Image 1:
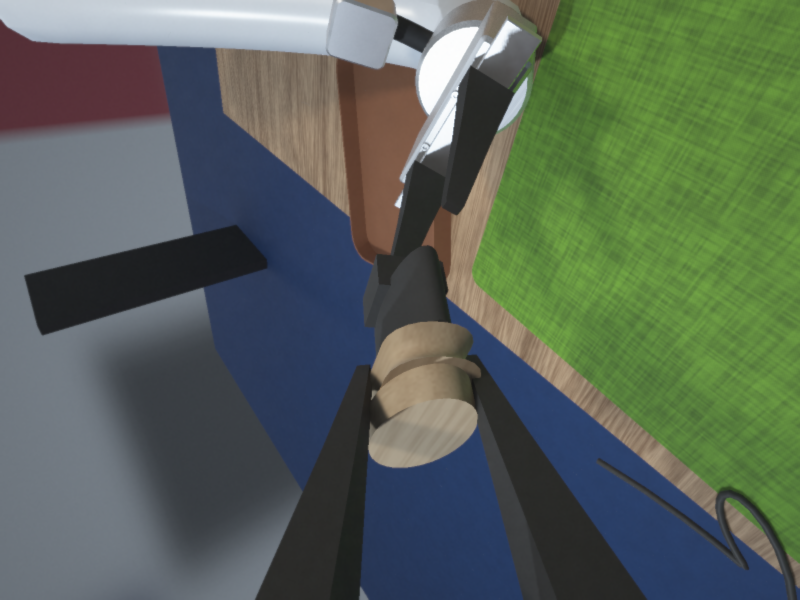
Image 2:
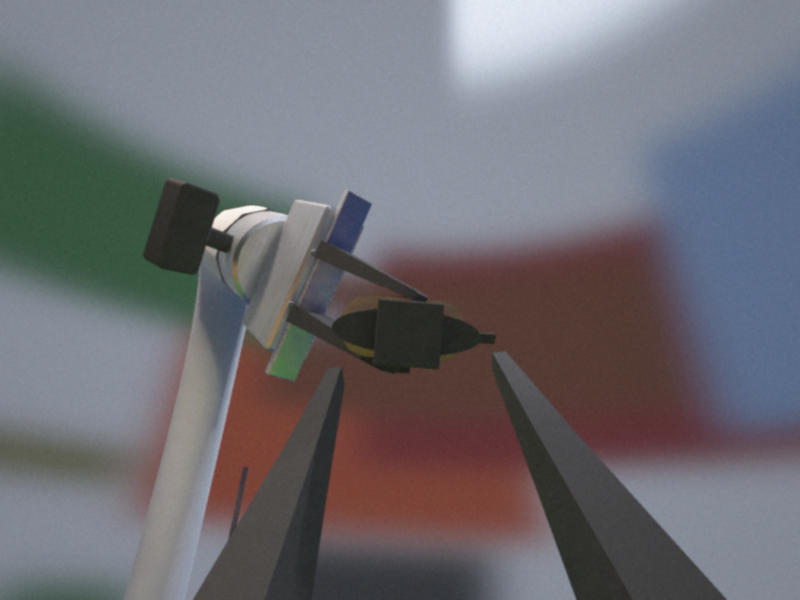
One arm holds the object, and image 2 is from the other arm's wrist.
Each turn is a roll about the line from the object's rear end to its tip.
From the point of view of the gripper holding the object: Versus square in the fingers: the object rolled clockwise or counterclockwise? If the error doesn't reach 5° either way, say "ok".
clockwise
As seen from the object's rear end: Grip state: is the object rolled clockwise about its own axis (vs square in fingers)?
yes
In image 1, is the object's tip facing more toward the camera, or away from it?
away
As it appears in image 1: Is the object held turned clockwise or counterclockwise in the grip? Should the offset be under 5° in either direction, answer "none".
clockwise
